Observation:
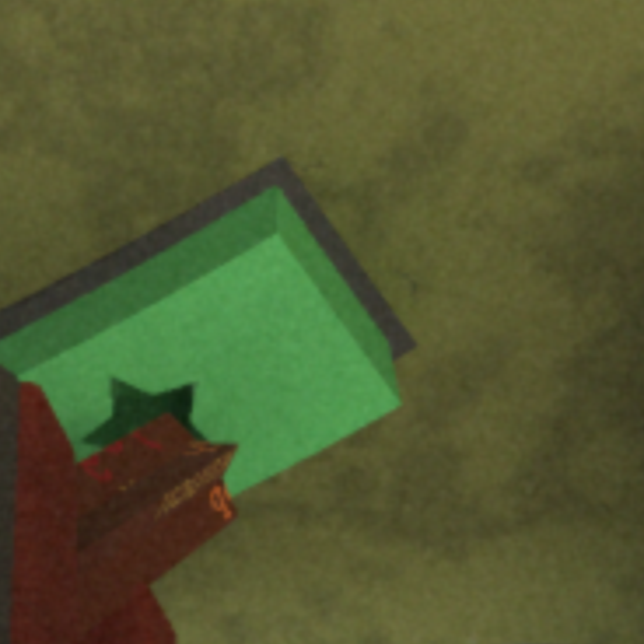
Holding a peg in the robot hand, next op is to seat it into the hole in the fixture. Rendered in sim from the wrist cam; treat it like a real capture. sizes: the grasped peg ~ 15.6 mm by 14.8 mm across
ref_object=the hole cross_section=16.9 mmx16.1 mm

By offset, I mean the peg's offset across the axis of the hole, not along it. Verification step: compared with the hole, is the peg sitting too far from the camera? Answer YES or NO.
YES
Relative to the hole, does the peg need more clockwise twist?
No.
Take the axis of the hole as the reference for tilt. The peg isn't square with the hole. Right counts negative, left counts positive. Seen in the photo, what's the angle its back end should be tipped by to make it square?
-24°
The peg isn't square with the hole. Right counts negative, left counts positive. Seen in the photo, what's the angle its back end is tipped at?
24°
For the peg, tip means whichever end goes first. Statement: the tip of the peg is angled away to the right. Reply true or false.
true
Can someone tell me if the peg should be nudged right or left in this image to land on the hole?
It should be nudged left.
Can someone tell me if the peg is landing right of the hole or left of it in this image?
It's landing right of it.
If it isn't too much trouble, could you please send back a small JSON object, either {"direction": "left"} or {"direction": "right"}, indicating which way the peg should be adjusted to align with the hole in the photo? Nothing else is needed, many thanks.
{"direction": "left"}
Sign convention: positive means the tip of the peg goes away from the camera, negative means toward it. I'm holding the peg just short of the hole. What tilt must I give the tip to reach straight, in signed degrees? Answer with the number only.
-6
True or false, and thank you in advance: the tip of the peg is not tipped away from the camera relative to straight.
False
